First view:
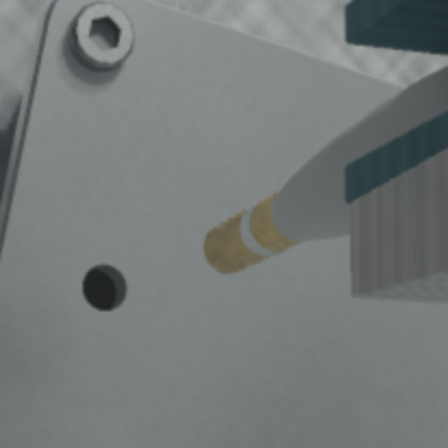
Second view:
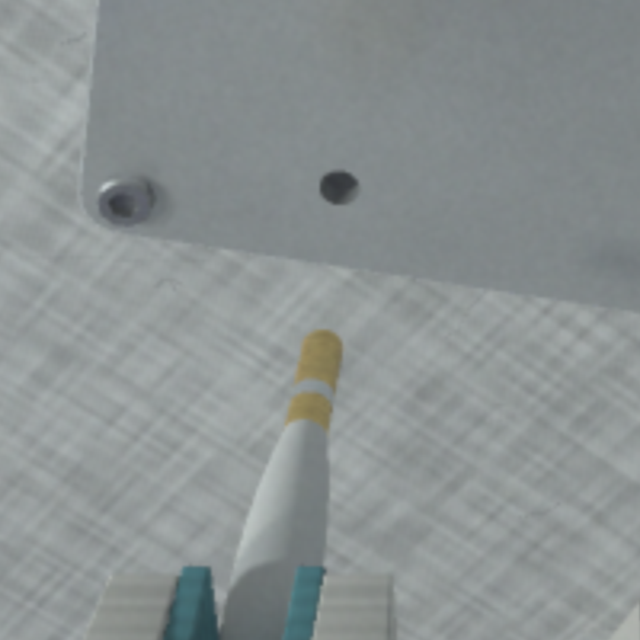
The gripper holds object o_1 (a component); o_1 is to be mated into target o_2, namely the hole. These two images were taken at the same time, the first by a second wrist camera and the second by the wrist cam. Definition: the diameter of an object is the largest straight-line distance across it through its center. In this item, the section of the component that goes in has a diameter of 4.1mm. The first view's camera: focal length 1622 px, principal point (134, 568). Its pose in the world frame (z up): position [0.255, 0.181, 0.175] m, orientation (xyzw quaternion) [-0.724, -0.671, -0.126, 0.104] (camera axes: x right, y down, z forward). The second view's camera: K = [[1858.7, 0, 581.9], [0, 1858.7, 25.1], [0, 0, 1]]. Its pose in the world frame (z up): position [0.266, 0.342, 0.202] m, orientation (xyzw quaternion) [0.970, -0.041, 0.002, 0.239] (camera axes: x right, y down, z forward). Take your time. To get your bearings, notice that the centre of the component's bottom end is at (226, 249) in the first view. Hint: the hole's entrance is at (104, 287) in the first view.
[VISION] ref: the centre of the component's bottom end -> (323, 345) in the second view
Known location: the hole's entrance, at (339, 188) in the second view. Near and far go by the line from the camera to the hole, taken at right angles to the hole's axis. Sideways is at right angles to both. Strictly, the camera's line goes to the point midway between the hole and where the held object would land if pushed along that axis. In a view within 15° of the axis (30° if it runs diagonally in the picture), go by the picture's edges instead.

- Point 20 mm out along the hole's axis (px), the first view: (176, 253)
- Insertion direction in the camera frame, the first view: [-0.32, -0.02, 0.95]
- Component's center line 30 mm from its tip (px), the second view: (279, 566)
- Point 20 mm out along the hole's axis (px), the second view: (321, 293)
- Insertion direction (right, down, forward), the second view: [-0.02, -0.46, 0.89]
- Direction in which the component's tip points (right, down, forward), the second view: [0.00, -0.46, 0.89]
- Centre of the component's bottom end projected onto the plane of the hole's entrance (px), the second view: (349, 182)
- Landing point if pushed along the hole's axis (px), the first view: (111, 300)

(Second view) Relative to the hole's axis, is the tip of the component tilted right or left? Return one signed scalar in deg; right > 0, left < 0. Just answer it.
+1

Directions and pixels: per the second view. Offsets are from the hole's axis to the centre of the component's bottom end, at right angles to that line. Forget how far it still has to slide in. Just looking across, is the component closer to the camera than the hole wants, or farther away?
closer

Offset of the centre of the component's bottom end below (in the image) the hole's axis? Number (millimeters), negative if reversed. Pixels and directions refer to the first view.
+1.4

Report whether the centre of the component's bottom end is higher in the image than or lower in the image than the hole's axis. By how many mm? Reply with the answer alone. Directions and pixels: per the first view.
Lower, 1.4 mm
